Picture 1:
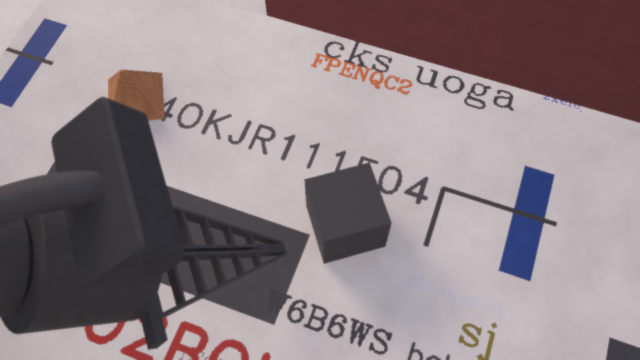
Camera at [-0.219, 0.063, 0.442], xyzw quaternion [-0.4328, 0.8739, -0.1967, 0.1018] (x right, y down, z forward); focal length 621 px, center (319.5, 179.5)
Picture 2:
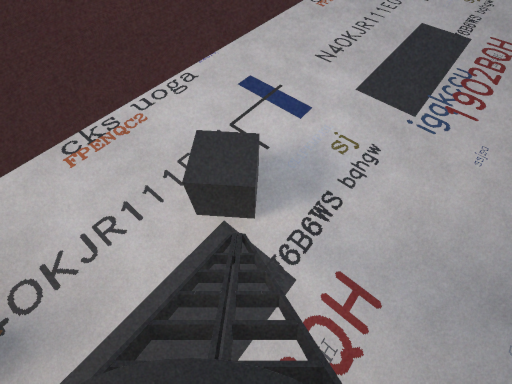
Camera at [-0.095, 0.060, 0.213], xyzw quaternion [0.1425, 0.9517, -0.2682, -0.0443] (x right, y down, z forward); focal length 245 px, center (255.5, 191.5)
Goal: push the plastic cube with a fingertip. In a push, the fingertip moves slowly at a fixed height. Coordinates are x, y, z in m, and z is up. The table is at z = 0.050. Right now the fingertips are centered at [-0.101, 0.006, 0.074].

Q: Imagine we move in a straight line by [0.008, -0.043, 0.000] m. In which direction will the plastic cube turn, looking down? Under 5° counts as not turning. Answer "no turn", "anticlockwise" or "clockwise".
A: clockwise
